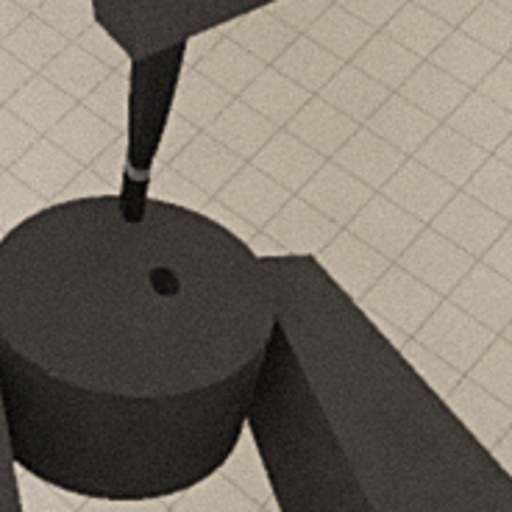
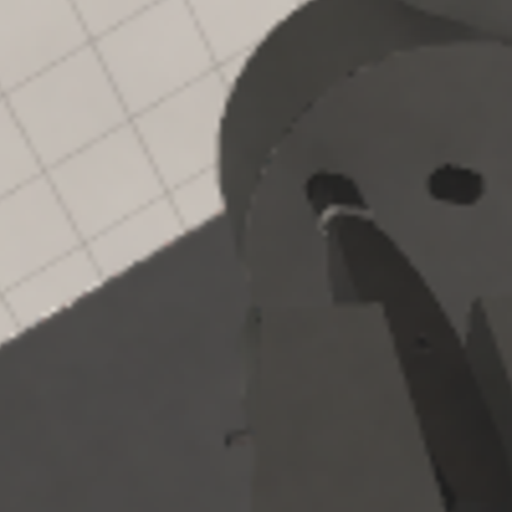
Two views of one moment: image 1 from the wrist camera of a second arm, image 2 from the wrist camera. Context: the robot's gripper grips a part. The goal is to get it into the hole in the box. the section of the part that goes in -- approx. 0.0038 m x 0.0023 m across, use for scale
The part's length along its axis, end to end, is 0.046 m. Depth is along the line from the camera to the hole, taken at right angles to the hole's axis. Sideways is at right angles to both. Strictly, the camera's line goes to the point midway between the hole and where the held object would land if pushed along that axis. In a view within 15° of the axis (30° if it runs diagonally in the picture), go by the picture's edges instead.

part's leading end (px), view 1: (130, 212)
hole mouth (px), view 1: (164, 281)
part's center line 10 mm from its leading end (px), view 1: (142, 139)
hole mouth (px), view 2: (455, 185)
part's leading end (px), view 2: (330, 187)
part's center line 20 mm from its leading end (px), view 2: (386, 310)
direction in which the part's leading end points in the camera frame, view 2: [-0.06, -0.52, 0.85]
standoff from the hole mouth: 1.6 mm
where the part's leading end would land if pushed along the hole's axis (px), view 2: (327, 179)
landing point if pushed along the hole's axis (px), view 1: (128, 222)
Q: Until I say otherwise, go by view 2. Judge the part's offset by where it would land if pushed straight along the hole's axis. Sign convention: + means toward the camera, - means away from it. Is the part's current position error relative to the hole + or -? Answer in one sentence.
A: The error is +.
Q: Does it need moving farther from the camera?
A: Yes.
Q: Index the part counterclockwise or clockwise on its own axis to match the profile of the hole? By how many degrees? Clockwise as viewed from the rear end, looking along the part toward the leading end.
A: 5° clockwise
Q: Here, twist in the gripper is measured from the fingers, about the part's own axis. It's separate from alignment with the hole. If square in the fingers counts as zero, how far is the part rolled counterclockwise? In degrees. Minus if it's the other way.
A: -14
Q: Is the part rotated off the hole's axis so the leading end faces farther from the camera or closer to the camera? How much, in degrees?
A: 1° closer
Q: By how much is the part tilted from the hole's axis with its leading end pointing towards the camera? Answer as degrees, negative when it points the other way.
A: 1
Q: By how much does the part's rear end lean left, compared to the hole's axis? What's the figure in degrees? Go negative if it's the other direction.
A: -1
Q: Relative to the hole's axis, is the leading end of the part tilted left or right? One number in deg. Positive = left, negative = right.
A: 1
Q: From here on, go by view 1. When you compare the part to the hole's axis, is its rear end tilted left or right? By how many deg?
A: 0°
